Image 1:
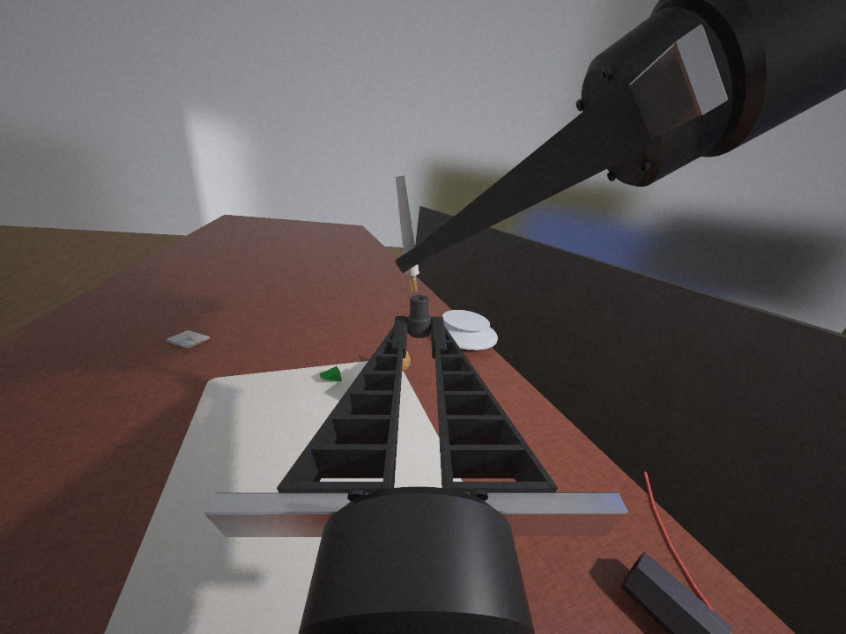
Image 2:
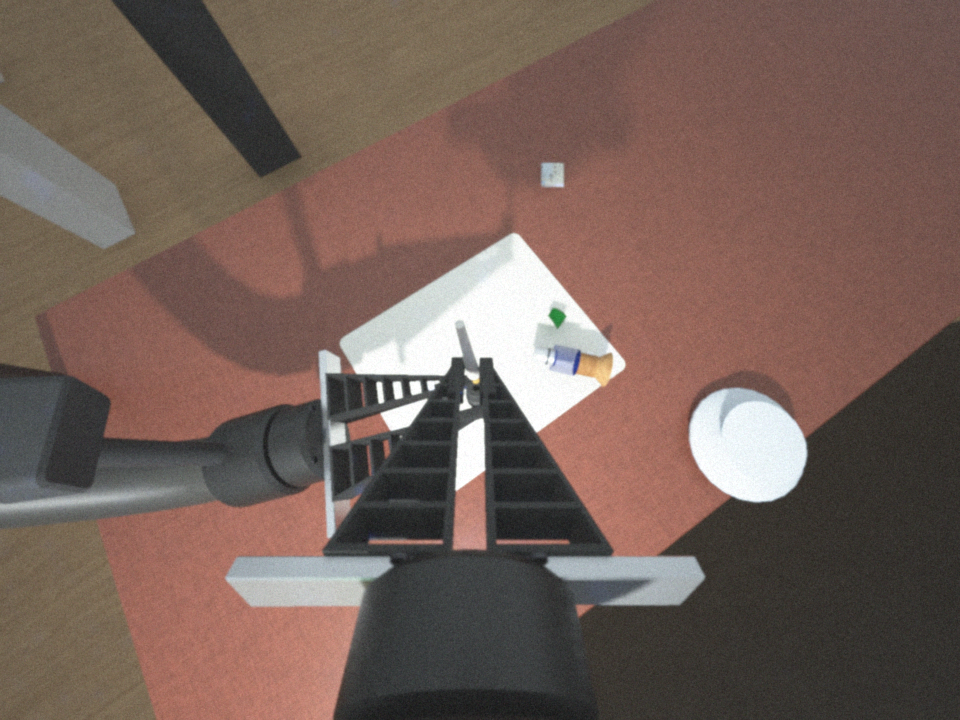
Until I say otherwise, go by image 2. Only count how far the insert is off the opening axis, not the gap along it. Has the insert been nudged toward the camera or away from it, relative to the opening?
Away from it
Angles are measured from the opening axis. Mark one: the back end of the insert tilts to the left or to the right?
left
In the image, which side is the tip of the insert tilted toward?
Right
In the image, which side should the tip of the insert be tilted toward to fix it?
Left
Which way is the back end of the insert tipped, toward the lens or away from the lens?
Away from the lens
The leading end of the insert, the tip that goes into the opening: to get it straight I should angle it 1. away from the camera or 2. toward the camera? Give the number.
1
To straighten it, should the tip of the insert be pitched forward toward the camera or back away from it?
The tip should be pitched back away from the camera.
